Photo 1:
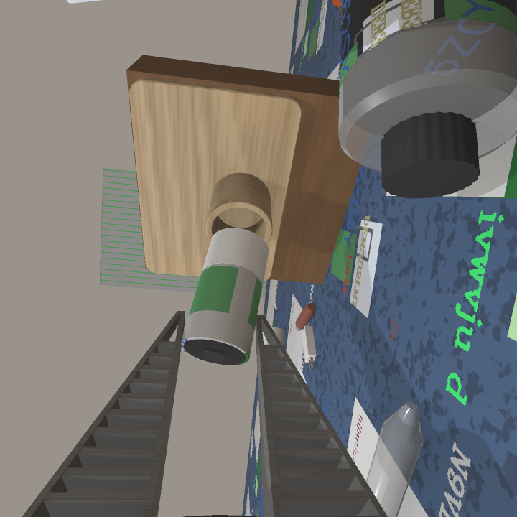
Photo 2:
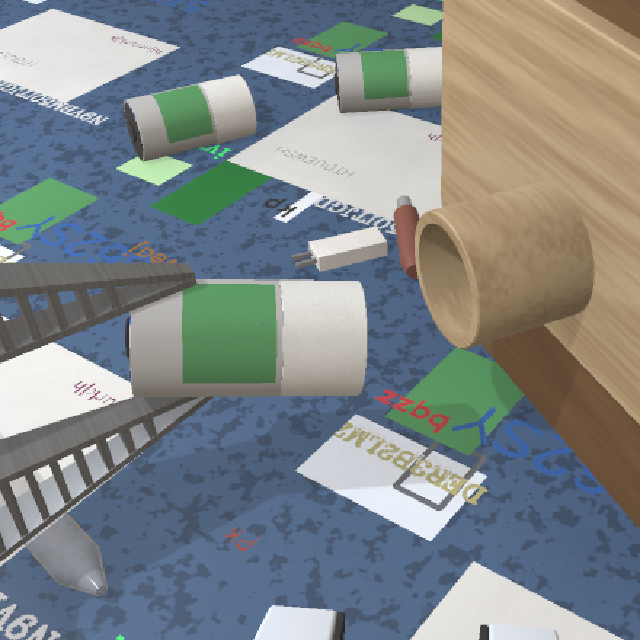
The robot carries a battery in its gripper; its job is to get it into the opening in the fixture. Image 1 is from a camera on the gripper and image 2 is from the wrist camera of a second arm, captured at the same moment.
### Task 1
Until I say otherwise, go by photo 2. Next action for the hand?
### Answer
Swing the battery's rear end 16° down in the image and 8° towards the camera, pivoting on its leading end. Move the battery 7.2 mm up in the image and 8.4 mm away from the camera. Then guide it straight in.
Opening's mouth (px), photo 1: (239, 230)
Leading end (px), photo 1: (240, 246)
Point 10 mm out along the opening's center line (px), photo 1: (238, 242)
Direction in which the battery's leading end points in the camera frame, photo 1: [0.16, -0.81, 0.57]
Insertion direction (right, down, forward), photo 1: [-0.01, -0.63, 0.77]
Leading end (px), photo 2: (359, 338)
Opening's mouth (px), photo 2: (444, 281)
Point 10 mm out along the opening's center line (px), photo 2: (407, 291)
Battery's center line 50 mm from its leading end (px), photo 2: (132, 337)
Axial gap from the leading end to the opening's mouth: 27.4 mm
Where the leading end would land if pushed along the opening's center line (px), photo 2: (465, 306)
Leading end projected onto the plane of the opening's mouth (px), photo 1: (241, 213)
